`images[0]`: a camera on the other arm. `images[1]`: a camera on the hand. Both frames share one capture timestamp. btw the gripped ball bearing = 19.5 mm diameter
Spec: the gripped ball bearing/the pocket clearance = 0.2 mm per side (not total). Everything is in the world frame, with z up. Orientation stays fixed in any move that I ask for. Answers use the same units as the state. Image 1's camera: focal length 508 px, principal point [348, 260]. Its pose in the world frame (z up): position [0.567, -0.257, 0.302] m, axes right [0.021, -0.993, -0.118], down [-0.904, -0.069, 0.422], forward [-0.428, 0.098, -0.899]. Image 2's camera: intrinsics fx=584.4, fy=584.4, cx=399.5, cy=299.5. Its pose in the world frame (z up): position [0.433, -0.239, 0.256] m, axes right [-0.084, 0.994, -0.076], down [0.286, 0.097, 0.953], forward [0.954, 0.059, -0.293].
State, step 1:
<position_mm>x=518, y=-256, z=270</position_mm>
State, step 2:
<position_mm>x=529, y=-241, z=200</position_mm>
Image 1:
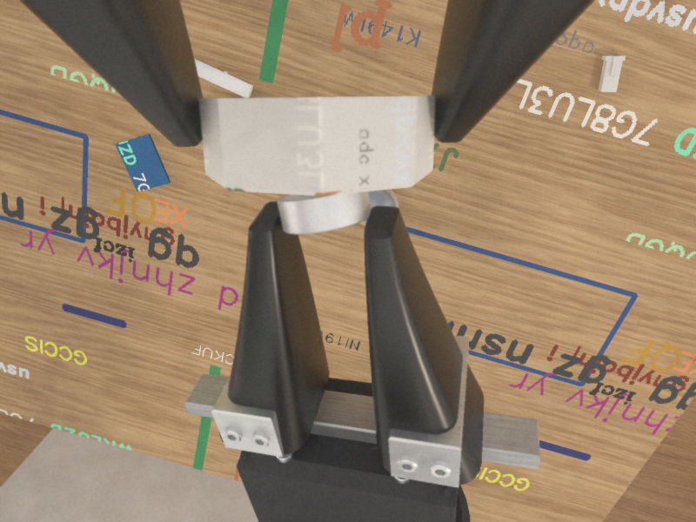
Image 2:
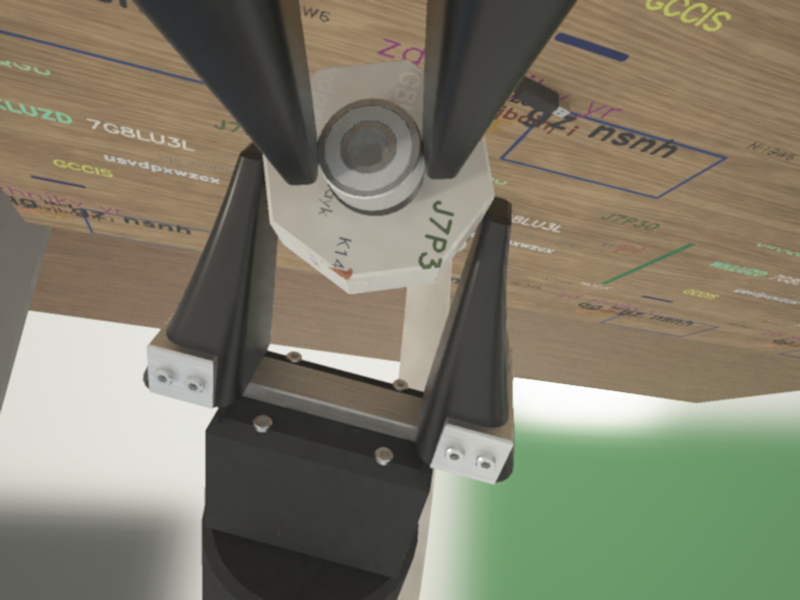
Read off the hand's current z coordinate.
200
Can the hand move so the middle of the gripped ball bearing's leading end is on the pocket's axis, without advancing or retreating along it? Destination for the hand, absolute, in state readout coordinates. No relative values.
x=529, y=-241, z=200
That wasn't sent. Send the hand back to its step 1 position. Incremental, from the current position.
x=-11, y=-15, z=70
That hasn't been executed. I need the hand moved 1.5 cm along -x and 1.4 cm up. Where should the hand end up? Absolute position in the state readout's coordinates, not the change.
x=514, y=-241, z=214
